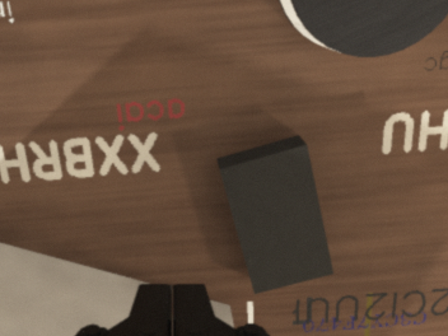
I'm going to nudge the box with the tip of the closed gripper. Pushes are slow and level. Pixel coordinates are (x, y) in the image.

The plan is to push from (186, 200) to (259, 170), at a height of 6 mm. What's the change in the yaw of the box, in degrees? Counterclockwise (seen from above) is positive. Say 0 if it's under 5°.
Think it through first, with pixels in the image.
In the image, it goes mostly right.
The center of mass is at (275, 216).
The push's line passes above the center of mass.
Pushing right, above the center of mass, turns it clockwise.
Answer: -36
